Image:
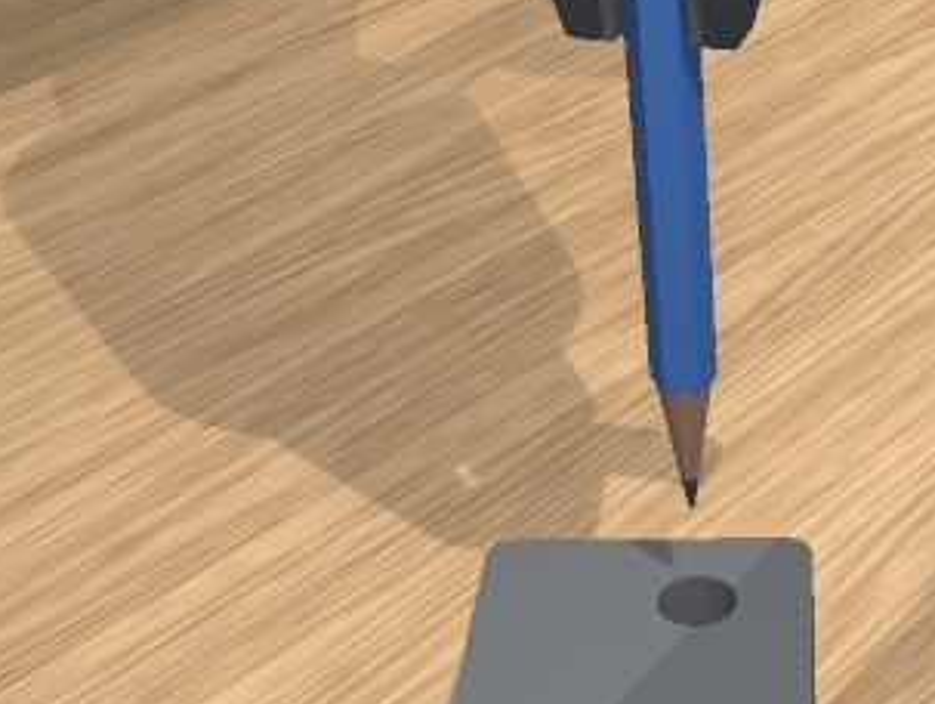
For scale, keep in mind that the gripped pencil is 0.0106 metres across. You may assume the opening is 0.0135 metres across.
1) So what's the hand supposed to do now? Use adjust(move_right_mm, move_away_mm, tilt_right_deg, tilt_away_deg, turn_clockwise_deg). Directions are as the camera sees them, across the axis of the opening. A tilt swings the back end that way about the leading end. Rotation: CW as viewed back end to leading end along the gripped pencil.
adjust(-0.2, -0.3, 0, 0, 0)
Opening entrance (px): (696, 599)
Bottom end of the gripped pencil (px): (691, 506)
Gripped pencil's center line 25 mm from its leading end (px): (683, 376)
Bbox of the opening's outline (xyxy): [656, 575, 735, 624]
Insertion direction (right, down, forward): [0.06, 0.78, 0.63]
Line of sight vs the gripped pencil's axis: 54°
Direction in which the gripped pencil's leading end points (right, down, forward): [0.06, 0.78, 0.63]
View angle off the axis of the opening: 51°
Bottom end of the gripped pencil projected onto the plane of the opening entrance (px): (697, 598)
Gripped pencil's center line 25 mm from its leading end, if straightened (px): (683, 376)
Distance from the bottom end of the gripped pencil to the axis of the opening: 0 mm
